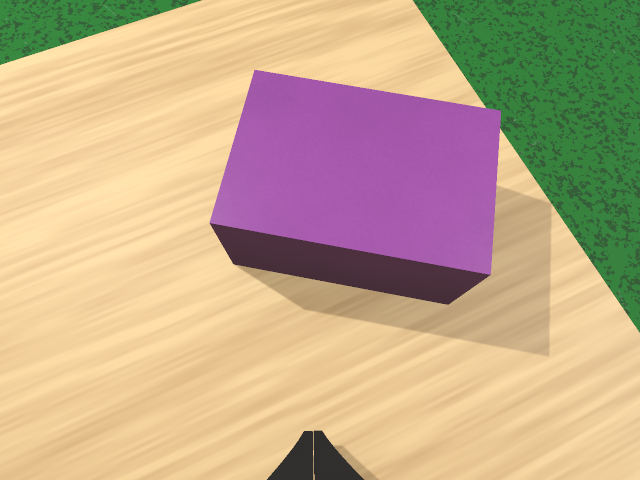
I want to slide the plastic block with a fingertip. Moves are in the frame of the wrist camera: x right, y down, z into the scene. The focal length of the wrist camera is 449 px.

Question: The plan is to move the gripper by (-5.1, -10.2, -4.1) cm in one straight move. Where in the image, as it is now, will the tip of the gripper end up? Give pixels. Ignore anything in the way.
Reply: (95, 90)

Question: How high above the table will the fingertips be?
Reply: 8.0 cm

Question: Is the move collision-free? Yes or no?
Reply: Yes
